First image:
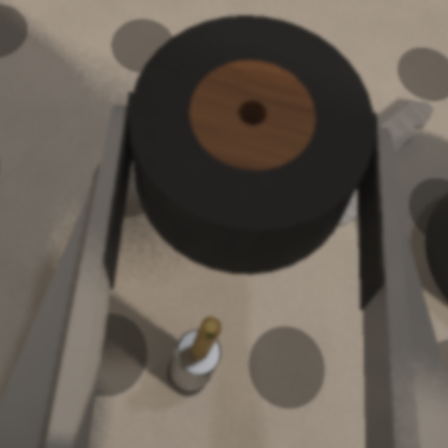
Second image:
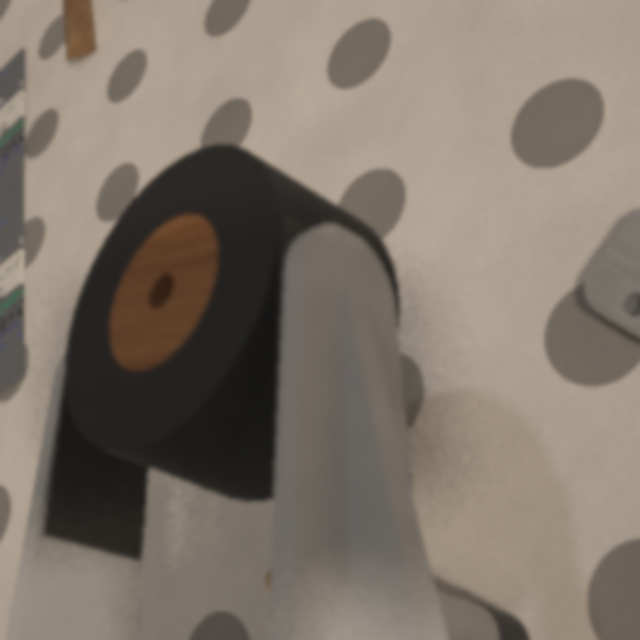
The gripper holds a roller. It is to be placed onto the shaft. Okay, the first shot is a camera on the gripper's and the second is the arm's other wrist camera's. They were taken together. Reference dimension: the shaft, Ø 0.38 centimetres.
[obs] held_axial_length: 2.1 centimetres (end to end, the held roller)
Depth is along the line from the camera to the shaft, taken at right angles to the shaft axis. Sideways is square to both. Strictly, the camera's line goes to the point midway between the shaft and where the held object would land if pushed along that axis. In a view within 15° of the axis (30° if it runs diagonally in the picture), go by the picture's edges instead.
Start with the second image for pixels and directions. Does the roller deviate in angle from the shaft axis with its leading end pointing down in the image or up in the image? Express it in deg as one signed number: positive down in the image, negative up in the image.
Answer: 1
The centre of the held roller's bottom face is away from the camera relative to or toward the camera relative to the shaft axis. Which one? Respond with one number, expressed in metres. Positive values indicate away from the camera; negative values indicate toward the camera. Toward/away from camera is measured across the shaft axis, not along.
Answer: 0.0096
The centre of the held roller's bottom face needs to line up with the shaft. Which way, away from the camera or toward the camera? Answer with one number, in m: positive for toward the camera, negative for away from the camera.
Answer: 0.0096
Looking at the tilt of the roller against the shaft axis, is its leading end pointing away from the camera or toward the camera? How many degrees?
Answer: Toward, 5°
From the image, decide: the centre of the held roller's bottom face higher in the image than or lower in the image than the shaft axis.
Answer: Higher
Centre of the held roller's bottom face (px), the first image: x=242, y=170
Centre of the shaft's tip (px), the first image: x=211, y=326
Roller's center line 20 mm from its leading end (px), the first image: x=251, y=117
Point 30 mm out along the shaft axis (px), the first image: x=234, y=281
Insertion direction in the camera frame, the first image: [-0.11, 0.50, 0.86]
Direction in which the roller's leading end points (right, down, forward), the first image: [-0.05, 0.56, 0.83]
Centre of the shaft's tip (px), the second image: x=272, y=578
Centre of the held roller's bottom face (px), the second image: x=284, y=352
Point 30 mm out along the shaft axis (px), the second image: x=84, y=523
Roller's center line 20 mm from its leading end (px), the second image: x=170, y=295
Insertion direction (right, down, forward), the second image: [0.72, 0.39, 0.57]
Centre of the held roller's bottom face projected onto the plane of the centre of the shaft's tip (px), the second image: x=293, y=356
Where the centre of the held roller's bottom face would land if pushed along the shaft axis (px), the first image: x=241, y=174
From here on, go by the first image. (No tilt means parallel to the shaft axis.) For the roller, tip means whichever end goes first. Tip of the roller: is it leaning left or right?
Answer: Right.
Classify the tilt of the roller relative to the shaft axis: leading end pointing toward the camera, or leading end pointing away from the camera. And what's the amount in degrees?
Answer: Toward, 2°
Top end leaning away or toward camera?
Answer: away
